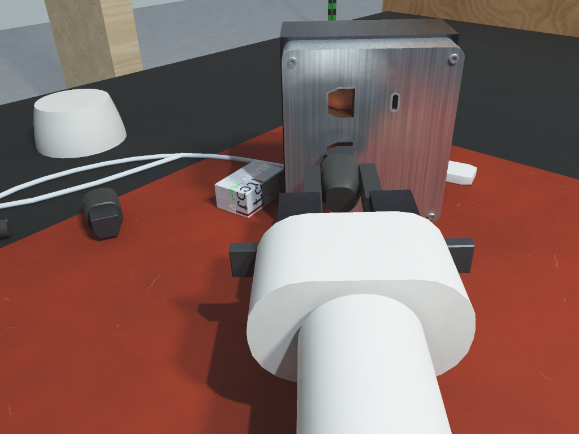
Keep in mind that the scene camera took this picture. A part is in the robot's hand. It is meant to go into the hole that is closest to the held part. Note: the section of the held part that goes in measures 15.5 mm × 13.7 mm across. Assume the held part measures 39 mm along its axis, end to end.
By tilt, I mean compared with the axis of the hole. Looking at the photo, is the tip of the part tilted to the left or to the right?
To the right.

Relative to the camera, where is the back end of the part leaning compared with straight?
Away from the camera

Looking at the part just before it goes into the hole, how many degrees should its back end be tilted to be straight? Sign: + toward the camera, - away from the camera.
+7°

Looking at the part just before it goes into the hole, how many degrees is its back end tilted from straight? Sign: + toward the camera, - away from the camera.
-7°
